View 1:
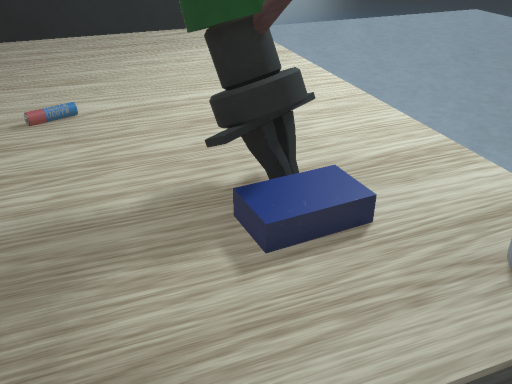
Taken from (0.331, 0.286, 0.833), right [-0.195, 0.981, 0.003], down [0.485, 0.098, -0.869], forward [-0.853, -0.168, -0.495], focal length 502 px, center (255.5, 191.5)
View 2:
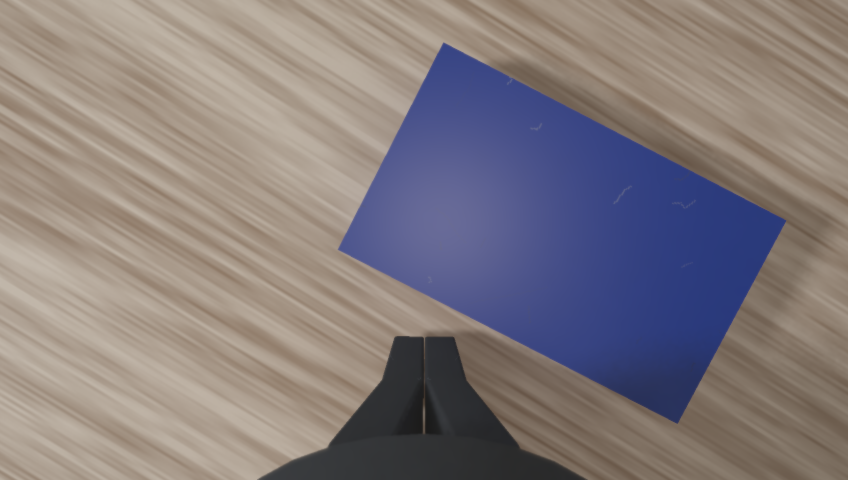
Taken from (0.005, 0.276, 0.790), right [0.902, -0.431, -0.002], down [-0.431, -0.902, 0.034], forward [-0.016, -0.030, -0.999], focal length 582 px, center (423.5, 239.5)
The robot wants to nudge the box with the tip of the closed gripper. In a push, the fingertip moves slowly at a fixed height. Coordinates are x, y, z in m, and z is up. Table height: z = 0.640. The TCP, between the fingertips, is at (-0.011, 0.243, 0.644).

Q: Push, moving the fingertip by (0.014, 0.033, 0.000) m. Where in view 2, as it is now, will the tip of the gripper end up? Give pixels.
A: (417, 223)

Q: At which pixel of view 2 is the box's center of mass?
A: (550, 233)

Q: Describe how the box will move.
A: It slides, and turns clockwise by about 25° (seen from above).
